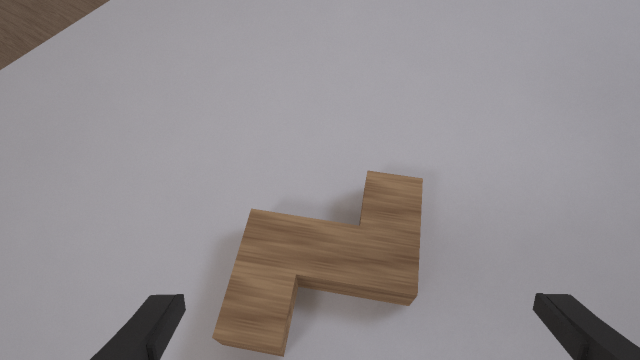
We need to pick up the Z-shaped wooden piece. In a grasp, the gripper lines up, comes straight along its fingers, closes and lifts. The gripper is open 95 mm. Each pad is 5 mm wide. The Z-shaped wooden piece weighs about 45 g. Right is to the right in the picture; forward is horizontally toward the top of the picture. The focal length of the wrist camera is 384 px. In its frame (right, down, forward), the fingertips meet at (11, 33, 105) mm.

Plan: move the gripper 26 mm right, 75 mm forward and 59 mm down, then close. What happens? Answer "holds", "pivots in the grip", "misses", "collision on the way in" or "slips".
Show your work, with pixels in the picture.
Open fingertips: (300, 179) and (488, 179)
Their height above the table: 17 mm
Way in: clear.
The fingers overlap it by 6 mm from their tips.
Width at the pads: 28 mm
Once gripped, the pads press on it about 10° from head-on.
Weight: about 45 g
Center of mass: (328, 256)
The pads can hold that.
Answer: holds

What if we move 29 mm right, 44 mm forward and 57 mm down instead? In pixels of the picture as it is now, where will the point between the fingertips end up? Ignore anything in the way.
(406, 234)

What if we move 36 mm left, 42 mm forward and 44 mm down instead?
(260, 226)
